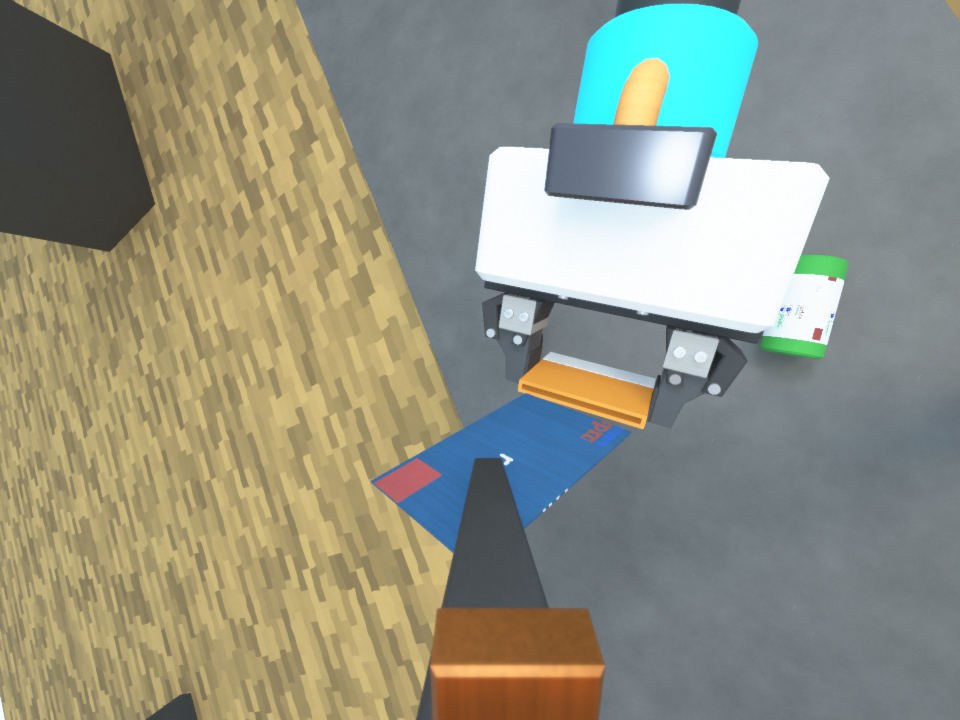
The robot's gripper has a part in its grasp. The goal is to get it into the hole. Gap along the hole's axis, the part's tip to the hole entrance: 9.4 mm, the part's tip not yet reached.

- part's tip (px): [573, 410]
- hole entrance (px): [578, 402]
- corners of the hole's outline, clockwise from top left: [522, 383], [642, 418], [640, 424], [521, 388]
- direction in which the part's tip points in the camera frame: [0.72, -0.31, 0.63]
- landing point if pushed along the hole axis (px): [578, 403]
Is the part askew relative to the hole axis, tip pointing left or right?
right
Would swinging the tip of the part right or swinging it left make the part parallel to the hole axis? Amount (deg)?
19° left
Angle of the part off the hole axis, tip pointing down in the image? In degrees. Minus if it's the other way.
-6
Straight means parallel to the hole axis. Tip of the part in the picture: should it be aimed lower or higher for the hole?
lower
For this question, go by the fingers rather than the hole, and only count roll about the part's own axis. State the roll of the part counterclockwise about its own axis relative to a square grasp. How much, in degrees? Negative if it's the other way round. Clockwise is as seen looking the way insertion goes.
-2
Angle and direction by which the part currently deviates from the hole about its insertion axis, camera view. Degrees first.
8° counterclockwise
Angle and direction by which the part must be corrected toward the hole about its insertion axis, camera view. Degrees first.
8° clockwise
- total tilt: 20°
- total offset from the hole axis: 0 mm
